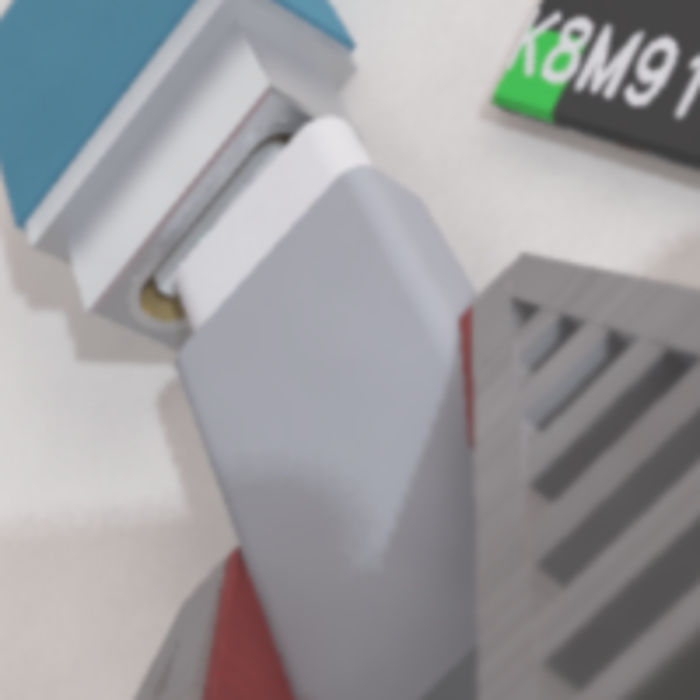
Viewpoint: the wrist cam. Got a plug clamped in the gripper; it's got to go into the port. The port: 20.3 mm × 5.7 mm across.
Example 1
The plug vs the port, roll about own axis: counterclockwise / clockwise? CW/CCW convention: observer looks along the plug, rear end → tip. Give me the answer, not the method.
clockwise
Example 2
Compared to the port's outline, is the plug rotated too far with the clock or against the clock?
with
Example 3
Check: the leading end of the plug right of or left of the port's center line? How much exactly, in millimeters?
right, 3.4 mm
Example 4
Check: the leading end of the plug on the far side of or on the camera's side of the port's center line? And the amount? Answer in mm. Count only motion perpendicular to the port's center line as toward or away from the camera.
camera's side, 1.6 mm
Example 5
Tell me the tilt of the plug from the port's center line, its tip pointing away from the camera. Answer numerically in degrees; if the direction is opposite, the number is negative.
0.0
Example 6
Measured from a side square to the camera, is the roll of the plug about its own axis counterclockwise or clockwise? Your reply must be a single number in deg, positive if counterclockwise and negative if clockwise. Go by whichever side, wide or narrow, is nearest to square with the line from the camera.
28.3
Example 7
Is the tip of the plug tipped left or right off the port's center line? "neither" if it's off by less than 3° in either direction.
neither
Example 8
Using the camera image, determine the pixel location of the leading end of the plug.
(263, 210)
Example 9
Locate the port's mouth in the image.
(225, 229)
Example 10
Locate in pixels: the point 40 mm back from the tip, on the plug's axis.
(425, 557)
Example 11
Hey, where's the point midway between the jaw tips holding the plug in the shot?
(398, 475)
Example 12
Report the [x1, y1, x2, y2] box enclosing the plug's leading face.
[175, 116, 353, 299]
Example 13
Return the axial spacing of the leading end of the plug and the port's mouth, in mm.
1.8 mm
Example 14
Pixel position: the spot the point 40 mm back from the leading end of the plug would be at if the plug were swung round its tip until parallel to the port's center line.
(425, 557)
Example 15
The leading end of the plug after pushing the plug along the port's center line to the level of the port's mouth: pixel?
(257, 197)
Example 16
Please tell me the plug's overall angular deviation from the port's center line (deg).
0.0°
